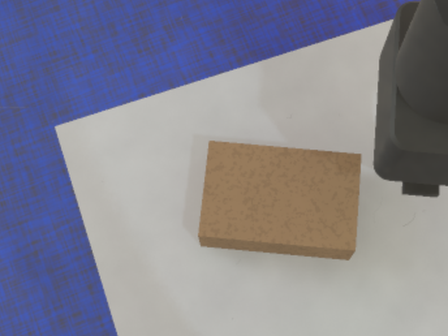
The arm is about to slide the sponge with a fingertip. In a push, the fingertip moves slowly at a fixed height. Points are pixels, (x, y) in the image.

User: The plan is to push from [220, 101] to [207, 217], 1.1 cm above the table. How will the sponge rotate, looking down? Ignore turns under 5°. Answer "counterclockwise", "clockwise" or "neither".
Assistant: counterclockwise
